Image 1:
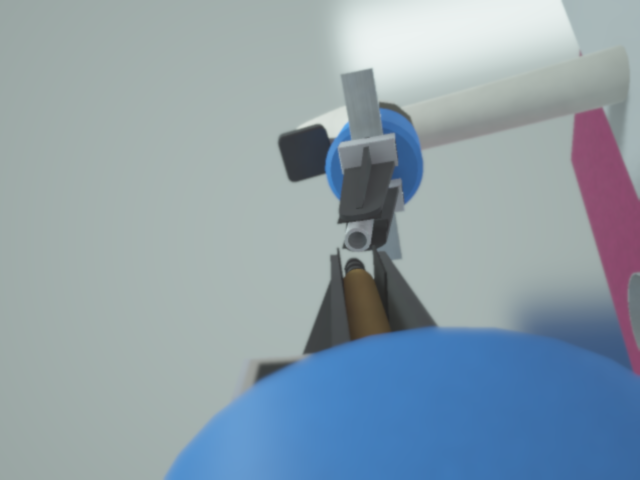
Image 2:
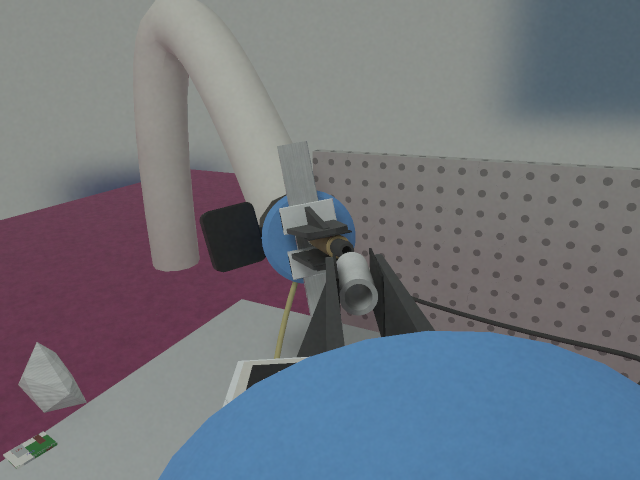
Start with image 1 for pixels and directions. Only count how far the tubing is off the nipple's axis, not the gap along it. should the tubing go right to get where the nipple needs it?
no
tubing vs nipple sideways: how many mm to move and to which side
4.0 mm, left
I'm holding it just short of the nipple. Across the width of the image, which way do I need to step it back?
To the left.
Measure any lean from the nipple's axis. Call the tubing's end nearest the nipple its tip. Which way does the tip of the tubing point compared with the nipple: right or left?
Left
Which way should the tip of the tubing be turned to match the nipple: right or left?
Right
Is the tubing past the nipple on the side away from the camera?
No
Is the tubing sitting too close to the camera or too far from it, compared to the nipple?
Too close
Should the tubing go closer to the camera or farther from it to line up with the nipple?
Farther
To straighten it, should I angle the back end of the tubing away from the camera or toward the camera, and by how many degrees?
Away from the camera, 6 degrees
